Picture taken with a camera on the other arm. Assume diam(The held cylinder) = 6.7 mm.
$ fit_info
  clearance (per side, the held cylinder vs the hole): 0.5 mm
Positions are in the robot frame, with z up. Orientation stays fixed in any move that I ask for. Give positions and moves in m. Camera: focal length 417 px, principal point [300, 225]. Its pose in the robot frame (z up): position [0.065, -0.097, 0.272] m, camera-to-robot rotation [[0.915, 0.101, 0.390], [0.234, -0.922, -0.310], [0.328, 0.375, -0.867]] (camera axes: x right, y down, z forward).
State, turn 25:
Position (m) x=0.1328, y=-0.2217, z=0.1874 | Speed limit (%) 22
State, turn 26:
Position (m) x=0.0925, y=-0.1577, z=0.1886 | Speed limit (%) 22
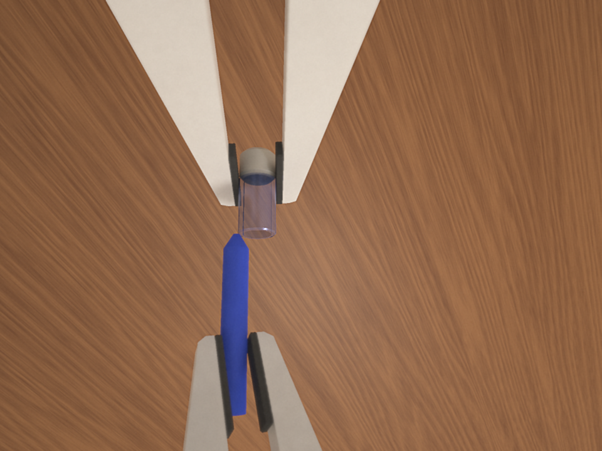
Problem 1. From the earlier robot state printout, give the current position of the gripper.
x=0.0925, y=-0.1577, z=0.1886
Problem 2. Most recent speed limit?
22%
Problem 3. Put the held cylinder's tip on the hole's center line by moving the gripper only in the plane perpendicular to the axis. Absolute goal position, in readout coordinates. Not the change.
x=0.0978, y=-0.1569, z=0.1896
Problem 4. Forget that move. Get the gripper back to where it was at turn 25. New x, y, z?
x=0.1328, y=-0.2217, z=0.1874
